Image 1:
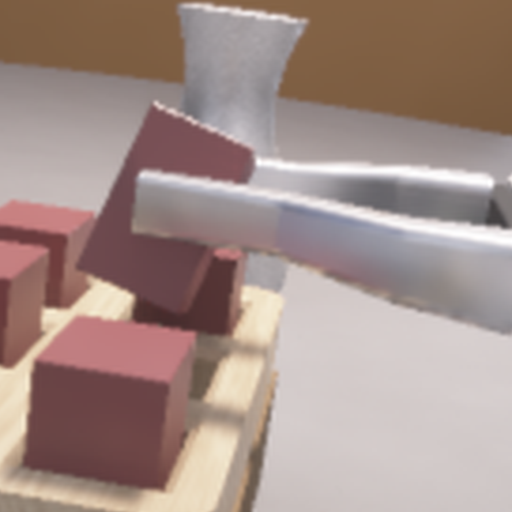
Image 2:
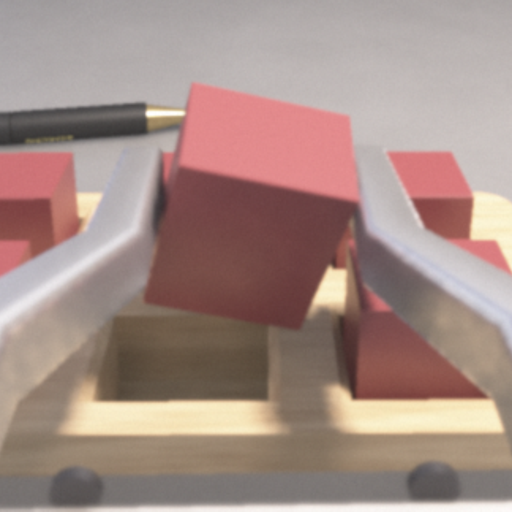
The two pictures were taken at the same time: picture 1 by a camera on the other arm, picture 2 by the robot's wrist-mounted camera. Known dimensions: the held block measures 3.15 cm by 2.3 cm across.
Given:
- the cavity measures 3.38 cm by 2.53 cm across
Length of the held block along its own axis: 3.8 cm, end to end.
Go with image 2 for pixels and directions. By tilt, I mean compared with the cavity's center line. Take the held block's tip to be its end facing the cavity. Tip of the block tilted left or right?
Left

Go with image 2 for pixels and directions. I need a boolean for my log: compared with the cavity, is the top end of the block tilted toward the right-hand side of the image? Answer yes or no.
yes

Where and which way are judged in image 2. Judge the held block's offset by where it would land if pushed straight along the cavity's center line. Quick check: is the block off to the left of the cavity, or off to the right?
It's off to the right.

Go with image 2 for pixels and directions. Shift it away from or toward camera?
Toward

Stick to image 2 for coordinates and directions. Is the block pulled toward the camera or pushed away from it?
pushed

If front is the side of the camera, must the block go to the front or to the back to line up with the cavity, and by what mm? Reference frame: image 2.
To the front, 7 mm.

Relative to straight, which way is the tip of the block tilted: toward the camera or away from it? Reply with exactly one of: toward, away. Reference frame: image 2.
away
